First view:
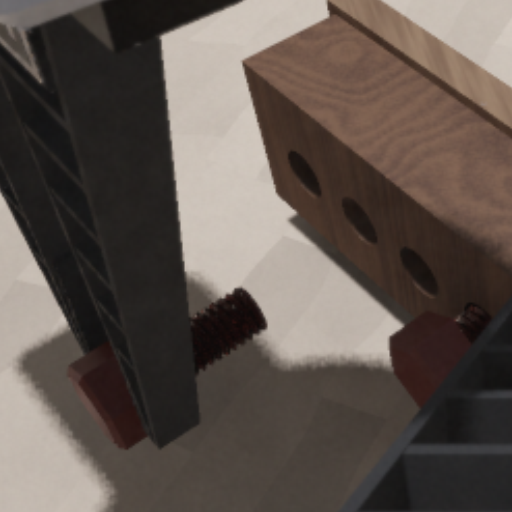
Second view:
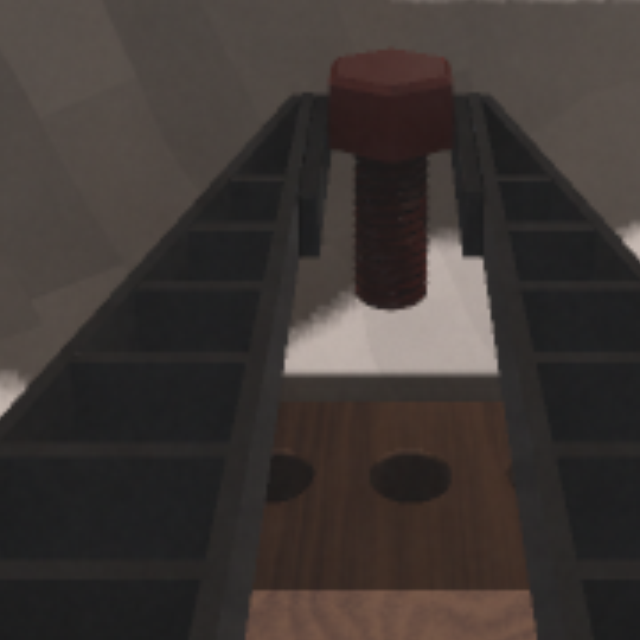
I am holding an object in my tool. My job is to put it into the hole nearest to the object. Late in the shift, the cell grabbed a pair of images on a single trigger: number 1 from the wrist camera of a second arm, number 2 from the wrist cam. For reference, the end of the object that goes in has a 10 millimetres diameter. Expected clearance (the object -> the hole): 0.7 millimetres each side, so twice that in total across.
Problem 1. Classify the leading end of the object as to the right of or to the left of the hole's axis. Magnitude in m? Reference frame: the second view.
Left, 0.0027 m
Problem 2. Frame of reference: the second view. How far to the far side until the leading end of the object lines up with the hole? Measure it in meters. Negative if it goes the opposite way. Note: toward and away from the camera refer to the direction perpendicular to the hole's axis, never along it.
-0.0016
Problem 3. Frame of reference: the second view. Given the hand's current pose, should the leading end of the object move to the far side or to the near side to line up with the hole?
Near side
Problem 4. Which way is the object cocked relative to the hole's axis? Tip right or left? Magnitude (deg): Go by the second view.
0 deg
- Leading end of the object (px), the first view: (253, 307)
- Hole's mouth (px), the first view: (359, 221)
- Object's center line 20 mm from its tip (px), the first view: (155, 370)
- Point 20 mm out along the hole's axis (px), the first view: (273, 275)
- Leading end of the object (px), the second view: (391, 293)
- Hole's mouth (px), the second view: (410, 475)
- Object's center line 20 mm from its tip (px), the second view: (391, 153)
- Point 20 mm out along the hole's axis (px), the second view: (411, 344)
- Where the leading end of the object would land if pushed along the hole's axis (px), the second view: (391, 467)
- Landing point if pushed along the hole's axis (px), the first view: (368, 233)
